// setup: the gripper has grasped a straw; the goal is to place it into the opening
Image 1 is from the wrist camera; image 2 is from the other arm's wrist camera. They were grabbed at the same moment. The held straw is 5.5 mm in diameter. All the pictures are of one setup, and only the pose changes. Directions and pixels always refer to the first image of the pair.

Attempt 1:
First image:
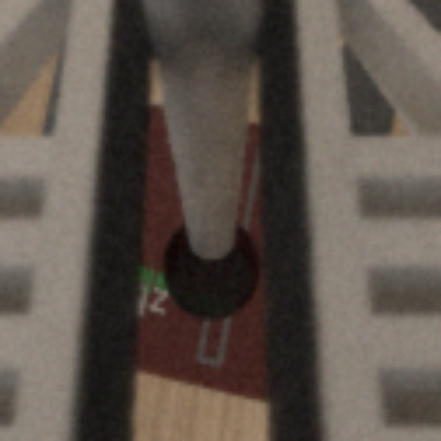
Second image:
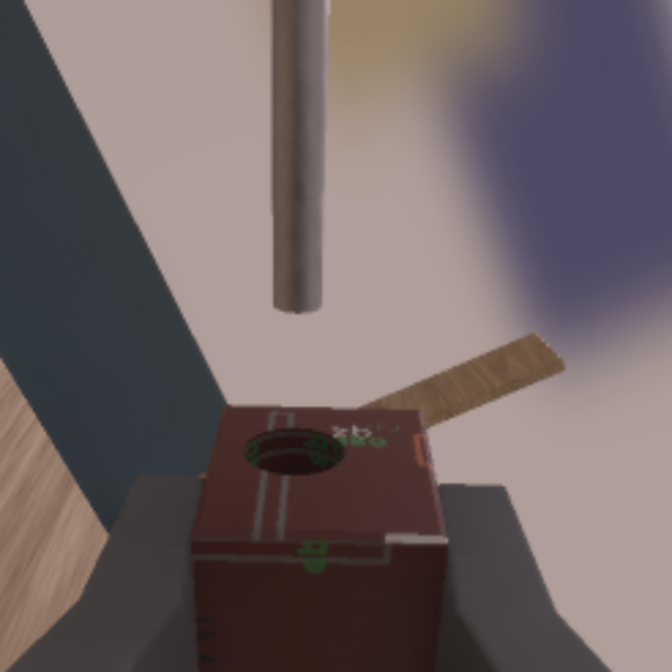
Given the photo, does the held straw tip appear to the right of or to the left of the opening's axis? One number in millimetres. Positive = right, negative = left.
+0.1
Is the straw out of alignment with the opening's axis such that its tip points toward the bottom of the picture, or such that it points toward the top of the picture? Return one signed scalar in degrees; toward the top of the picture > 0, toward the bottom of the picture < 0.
0

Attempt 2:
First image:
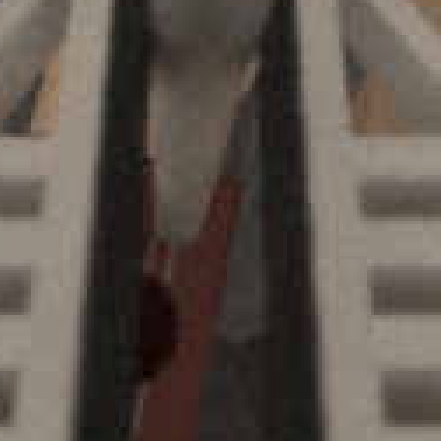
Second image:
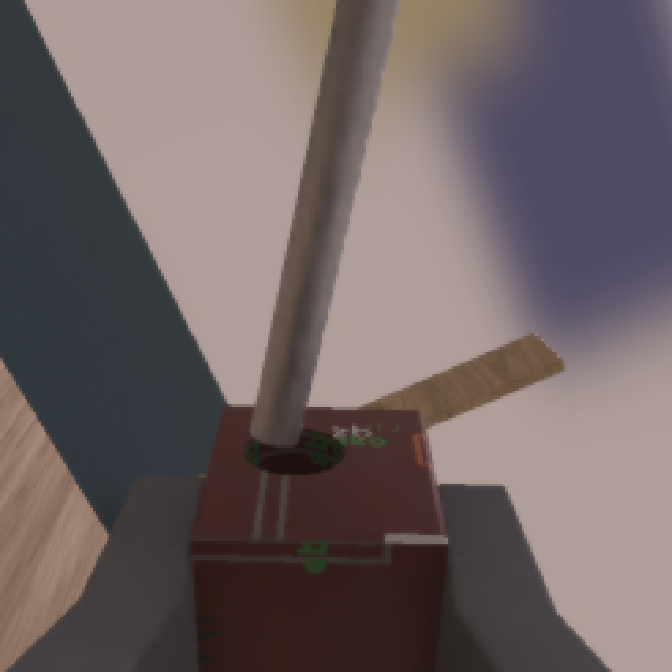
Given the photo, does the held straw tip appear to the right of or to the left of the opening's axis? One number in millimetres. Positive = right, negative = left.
+4.2
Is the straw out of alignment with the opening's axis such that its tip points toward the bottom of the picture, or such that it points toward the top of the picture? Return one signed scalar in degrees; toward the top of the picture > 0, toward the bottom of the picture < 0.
0

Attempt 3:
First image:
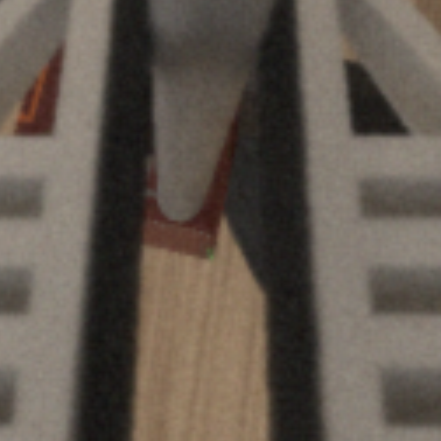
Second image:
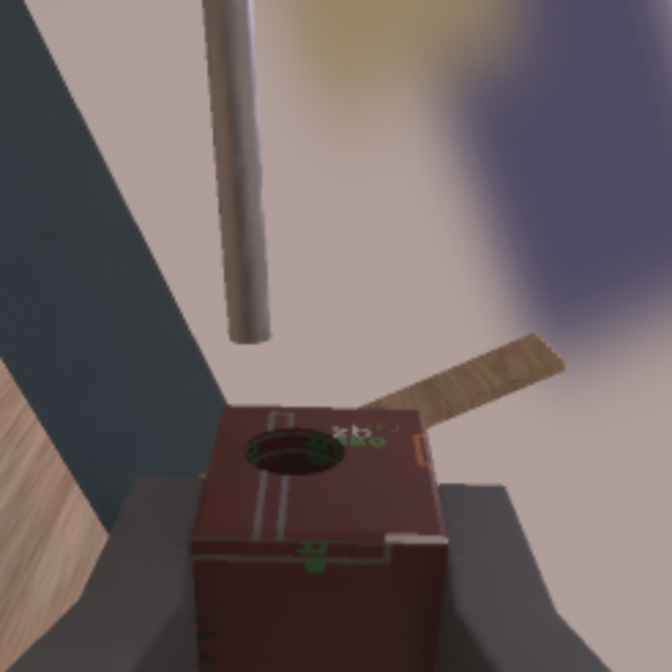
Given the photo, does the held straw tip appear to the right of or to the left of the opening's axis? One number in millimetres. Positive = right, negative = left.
+3.7
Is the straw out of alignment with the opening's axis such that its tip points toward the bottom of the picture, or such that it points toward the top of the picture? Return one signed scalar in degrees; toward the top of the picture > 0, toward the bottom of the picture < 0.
+3

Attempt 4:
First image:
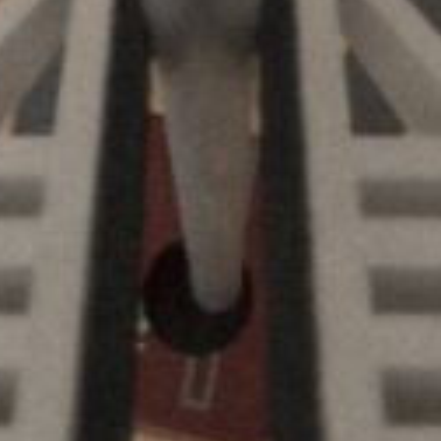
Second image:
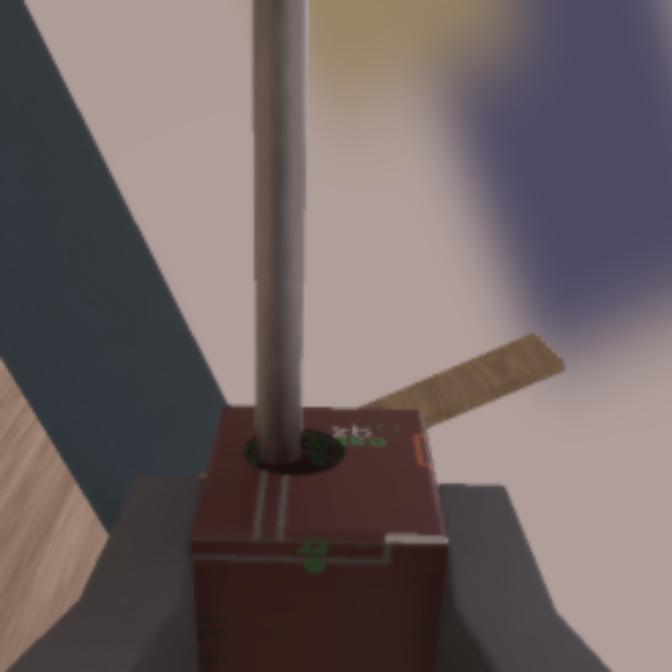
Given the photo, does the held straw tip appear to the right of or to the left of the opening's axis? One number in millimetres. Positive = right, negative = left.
+2.2
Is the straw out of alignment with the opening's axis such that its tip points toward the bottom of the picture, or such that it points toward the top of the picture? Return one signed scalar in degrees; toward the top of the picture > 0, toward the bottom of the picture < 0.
0

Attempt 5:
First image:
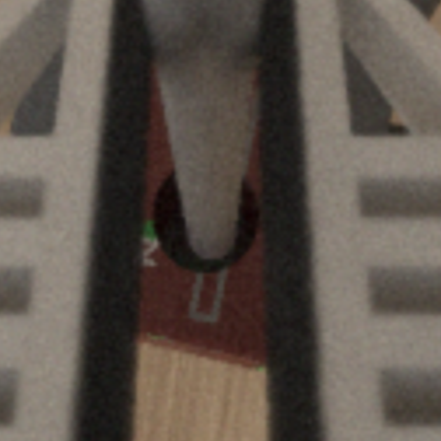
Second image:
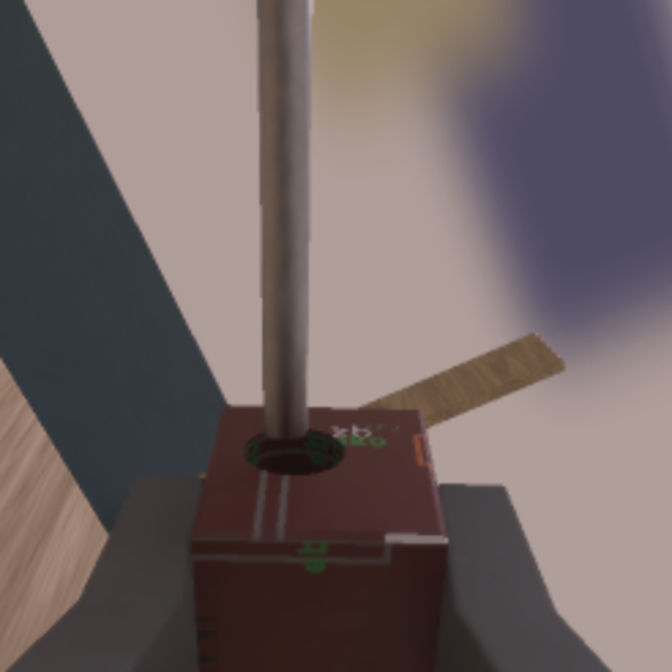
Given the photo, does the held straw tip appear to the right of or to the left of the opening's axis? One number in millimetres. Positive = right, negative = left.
+0.8
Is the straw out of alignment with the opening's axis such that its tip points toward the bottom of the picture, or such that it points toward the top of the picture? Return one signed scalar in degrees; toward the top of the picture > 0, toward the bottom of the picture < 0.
0

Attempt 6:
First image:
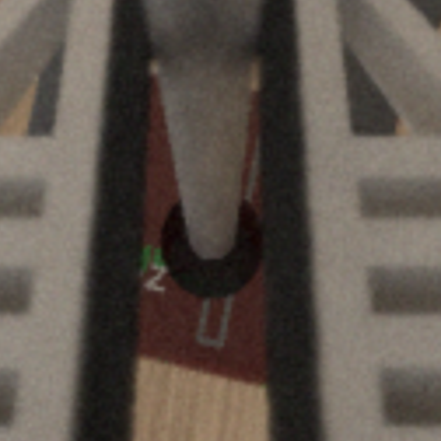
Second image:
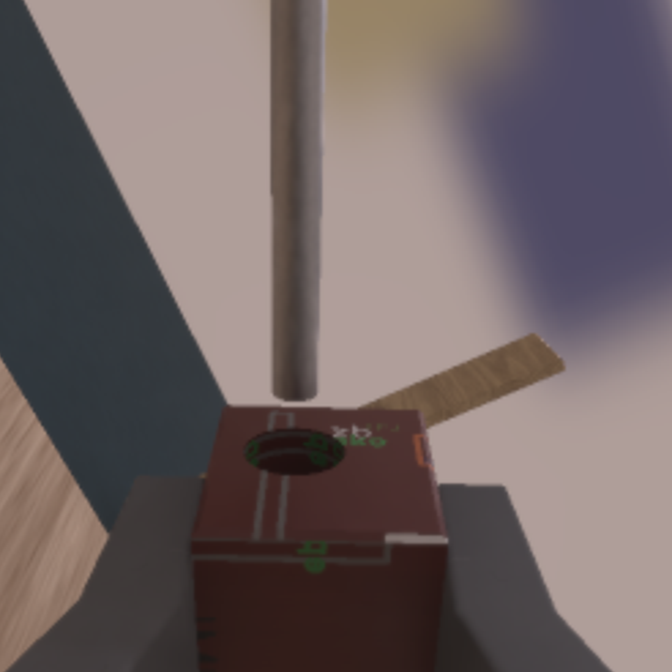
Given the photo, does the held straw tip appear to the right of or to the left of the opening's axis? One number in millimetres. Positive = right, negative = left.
0.0
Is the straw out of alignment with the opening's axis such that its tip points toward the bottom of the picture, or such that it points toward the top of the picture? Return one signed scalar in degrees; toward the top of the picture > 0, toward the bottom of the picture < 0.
0
